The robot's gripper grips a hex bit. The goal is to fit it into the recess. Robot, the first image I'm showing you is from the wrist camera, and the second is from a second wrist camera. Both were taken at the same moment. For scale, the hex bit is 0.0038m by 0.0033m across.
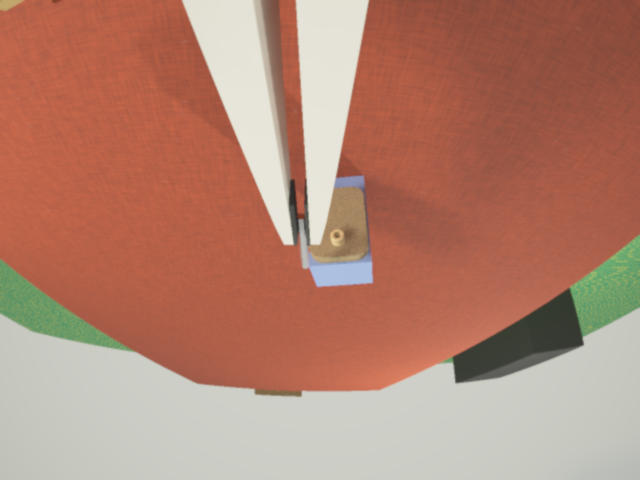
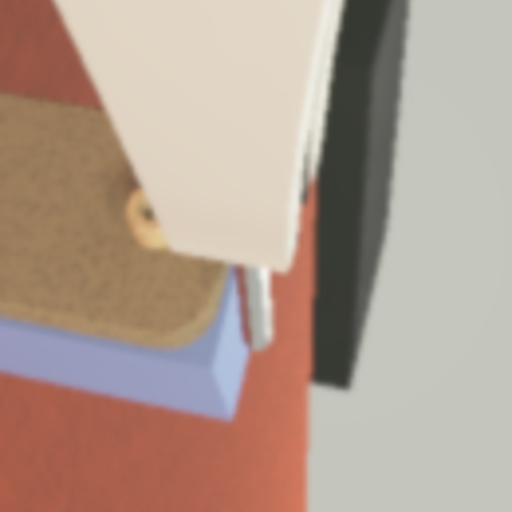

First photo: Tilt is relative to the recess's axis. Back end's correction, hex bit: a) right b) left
b
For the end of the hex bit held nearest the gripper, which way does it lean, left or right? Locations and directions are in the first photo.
right
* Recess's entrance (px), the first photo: [337, 234]
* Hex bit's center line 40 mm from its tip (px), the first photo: [301, 219]
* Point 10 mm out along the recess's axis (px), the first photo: [334, 224]
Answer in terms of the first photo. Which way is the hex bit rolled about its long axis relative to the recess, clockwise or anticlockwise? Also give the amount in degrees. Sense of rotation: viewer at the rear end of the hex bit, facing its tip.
Can't tell exactly from this view: probably between 11° clockwise and 22° anticlockwise. I'd look again from closer, or from another side.
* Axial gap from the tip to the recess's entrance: 2.8 mm
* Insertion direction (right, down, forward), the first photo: [0.15, 0.51, 0.85]
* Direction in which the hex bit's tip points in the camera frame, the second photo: [0.00, 0.52, 0.86]
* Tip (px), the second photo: [256, 338]
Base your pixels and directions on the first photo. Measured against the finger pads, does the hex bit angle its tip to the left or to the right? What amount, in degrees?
0°
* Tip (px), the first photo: [305, 265]
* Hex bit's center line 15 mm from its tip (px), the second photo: [251, 280]
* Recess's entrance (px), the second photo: [151, 207]
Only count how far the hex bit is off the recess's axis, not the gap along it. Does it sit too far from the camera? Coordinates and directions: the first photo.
No.
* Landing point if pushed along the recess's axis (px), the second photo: [258, 345]
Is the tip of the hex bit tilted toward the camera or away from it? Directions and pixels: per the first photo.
away
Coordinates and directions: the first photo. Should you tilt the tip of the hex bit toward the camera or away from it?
toward
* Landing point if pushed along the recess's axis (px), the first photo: [306, 268]
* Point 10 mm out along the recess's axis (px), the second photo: [140, 175]
